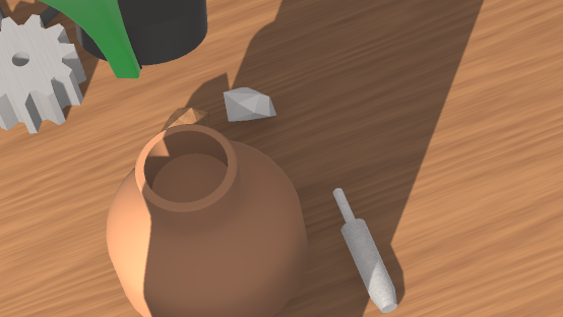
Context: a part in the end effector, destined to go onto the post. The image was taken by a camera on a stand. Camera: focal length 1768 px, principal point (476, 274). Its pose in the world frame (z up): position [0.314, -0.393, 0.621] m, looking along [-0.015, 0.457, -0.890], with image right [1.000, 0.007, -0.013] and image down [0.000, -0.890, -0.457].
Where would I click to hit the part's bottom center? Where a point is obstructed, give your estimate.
(142, 29)
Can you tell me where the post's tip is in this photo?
(185, 166)
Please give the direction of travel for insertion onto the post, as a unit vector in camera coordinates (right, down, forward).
[0.01, 0.46, 0.89]
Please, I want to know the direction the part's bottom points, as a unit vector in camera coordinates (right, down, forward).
[-0.04, 0.75, 0.66]
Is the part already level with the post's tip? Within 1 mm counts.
No
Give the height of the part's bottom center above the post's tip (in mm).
86 mm
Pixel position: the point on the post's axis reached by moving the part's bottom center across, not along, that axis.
(143, 29)
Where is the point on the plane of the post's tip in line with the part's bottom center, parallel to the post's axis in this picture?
(185, 166)
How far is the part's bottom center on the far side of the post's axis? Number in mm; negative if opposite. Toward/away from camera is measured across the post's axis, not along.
0
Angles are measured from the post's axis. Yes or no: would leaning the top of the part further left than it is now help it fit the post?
yes
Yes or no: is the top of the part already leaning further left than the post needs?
no
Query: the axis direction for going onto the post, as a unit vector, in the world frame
[0.00, 0.00, -1.00]
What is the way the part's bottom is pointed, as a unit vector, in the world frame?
[-0.05, -0.37, -0.93]
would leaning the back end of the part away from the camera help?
no
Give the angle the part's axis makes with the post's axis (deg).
22 degrees
